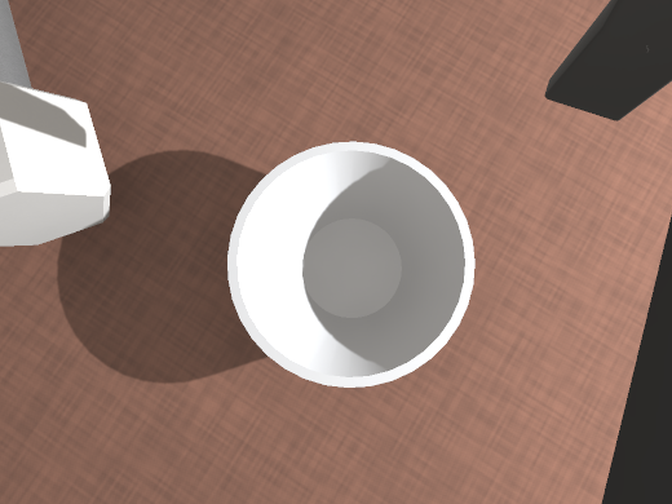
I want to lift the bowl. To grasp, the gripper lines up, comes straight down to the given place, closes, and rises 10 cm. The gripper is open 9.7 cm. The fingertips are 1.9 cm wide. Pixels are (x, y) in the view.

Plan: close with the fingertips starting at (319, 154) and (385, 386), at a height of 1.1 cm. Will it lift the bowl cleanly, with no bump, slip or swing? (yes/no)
yes
